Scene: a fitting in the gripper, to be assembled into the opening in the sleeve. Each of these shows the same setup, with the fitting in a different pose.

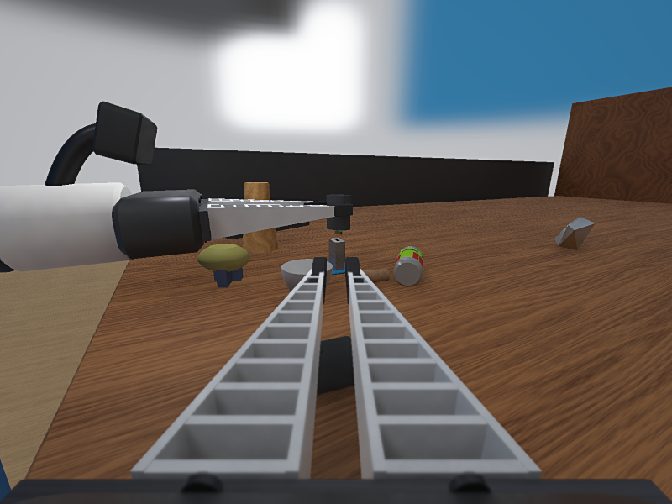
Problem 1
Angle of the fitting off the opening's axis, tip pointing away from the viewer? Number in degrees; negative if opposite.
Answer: -2

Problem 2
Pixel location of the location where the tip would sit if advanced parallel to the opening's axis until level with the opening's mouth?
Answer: (338, 240)

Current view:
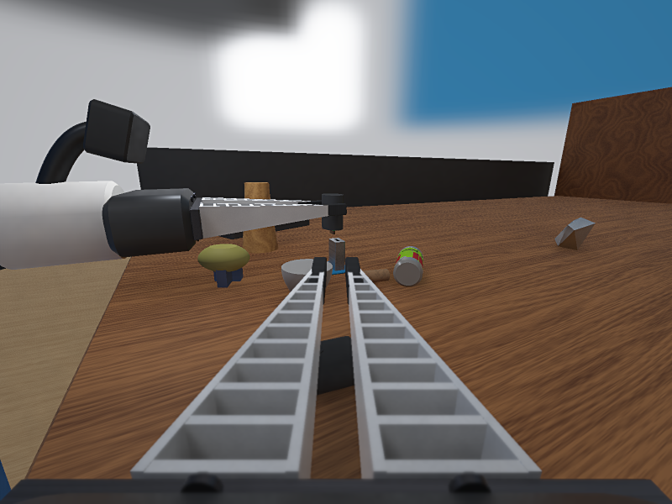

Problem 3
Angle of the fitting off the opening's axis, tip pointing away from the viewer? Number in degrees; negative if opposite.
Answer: 0

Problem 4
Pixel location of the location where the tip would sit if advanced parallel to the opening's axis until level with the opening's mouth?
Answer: (332, 240)

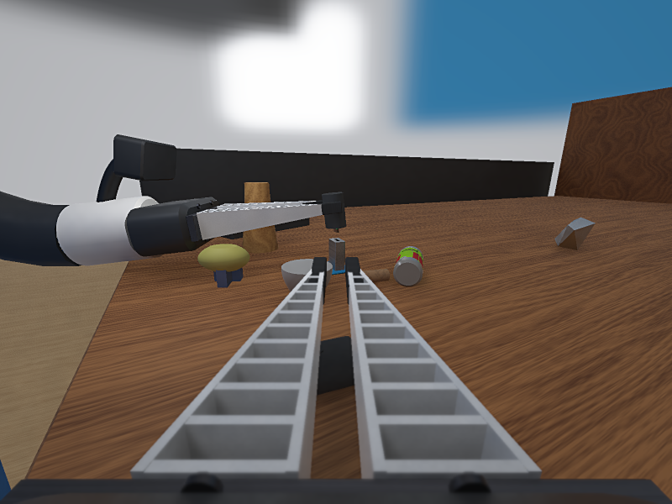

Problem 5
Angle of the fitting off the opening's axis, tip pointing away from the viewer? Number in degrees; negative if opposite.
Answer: 0

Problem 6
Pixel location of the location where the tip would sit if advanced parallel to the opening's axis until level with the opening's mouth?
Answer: (336, 239)

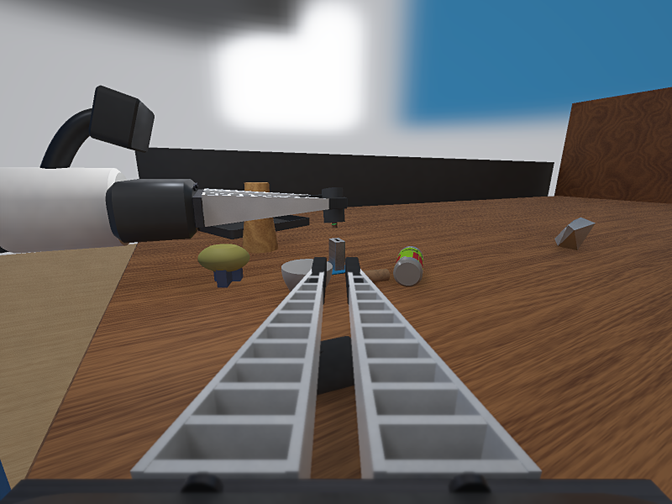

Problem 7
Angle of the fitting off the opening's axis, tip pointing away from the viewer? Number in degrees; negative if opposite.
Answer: -9

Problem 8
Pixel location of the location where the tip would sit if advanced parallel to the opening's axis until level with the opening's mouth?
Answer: (334, 240)

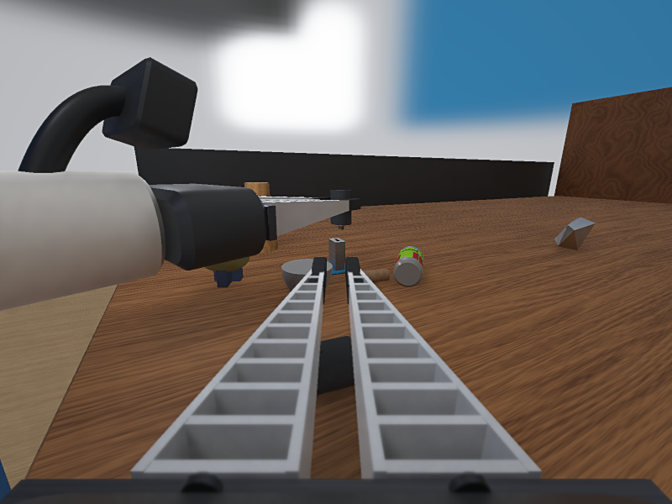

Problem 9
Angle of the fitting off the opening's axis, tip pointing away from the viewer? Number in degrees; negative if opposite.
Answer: -2

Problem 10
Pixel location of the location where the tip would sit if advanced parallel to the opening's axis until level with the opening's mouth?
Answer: (340, 239)

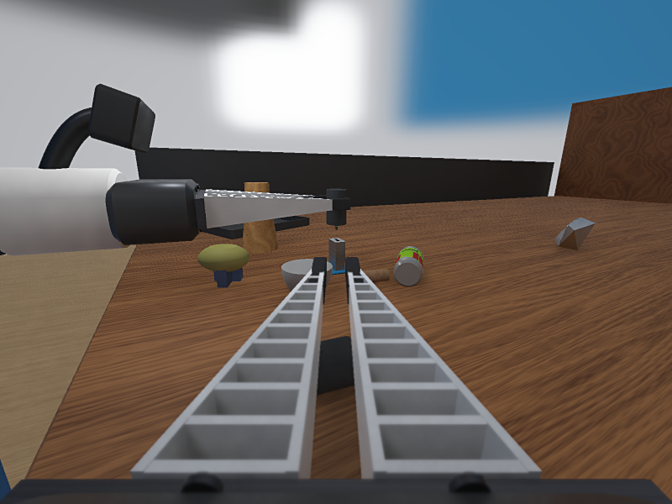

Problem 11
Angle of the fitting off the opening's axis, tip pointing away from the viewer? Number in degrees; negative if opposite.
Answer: 0

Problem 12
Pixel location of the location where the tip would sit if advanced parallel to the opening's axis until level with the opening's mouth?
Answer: (336, 240)
